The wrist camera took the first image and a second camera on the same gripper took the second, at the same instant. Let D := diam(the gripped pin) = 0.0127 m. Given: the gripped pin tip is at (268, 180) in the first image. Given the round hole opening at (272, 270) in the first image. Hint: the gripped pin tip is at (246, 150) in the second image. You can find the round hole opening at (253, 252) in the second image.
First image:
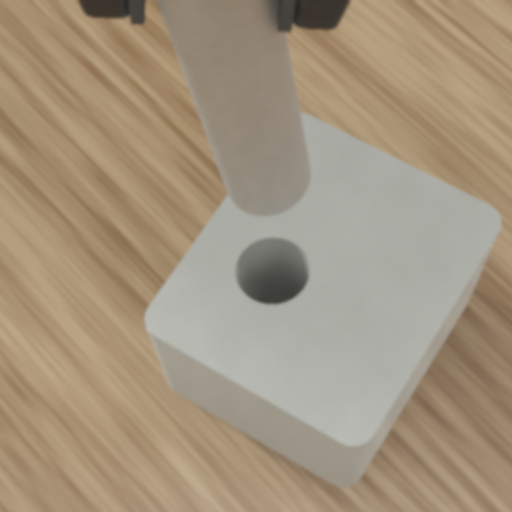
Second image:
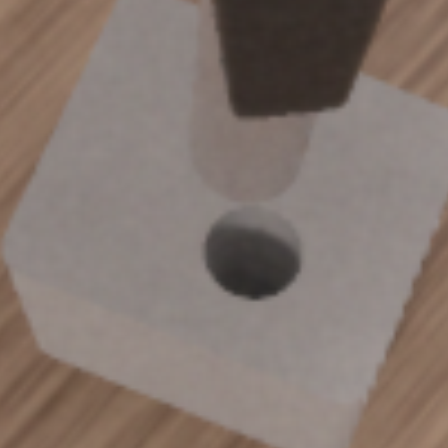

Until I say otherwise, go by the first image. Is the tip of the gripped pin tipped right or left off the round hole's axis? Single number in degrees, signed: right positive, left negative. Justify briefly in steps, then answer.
Tip at (268, 180)
30 mm back along its center line: (228, 34)
If it were straight, that would be at (261, 22)
The difference has a component of 33.5 px left
At about 8.84 px/mm, that's 33.5 / 8.84 = 3.8 mm
Its rear end leans asin(3.8 / 30) = 7° that way, so its tip points right
So: 7
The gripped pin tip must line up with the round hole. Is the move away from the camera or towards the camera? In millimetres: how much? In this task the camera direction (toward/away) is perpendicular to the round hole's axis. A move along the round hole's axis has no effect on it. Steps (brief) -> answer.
The first image: tip at (268, 180), round hole at (272, 270)
The second image: tip at (246, 150), round hole at (253, 252)
Let g be the gap along the axis, d the offset away from the first image's camera, and s the offset to the right in the first image
s ≈ 0.0 mm
In the first image it looks 13.0 mm out along the axis: 0.48 g + 0.88 d = 13.0
In the second image it looks 10.6 mm out along the axis: 0.45 g - 0.23 d + 0.86 s = 10.6
Solving: g = 24.3 mm, d = 1.5 mm
So: towards, 1.5 mm
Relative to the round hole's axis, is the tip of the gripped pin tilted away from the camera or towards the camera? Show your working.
Tip at (268, 180)
30 mm back along its center line: (228, 34)
If it were straight, that would be at (261, 22)
The difference has a component of 8.7 px towards the camera
At about 7.32 px/mm, that's 8.7 / 7.32 = 1.2 mm
Its rear end leans asin(1.2 / 30) = 2° that way, so its tip points away from the camera
So: away
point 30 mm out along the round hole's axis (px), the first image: (267, 165)
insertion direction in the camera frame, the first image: [0.05, 0.26, 0.97]
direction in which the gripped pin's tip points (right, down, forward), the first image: [0.17, 0.21, 0.96]
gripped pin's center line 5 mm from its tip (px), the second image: (250, 129)
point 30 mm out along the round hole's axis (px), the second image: (261, 117)
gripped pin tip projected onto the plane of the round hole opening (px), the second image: (242, 254)
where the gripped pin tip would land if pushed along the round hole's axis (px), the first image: (272, 262)
